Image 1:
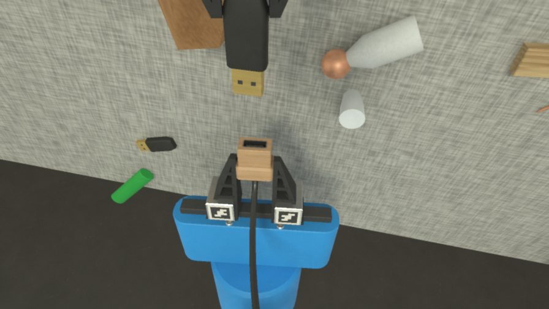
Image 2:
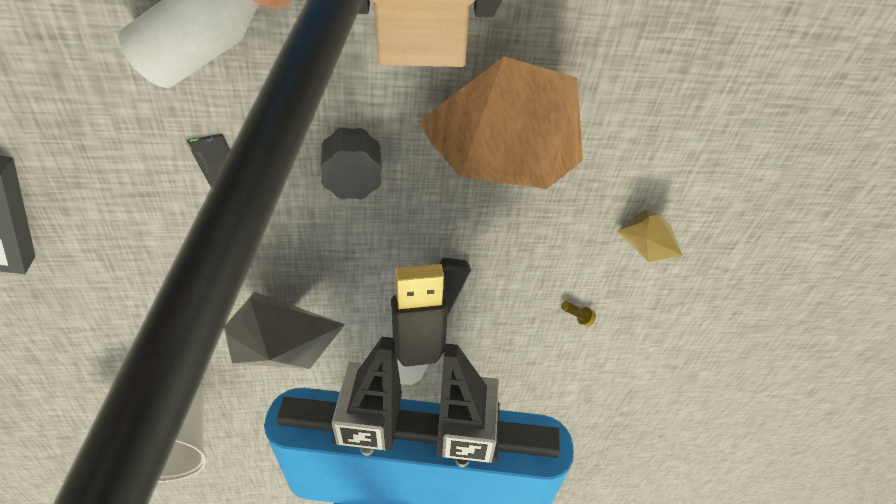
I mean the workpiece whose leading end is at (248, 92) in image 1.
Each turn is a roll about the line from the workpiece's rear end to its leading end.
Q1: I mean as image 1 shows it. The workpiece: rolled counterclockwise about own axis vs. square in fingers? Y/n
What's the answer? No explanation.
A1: no
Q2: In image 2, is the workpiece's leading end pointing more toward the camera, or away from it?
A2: toward
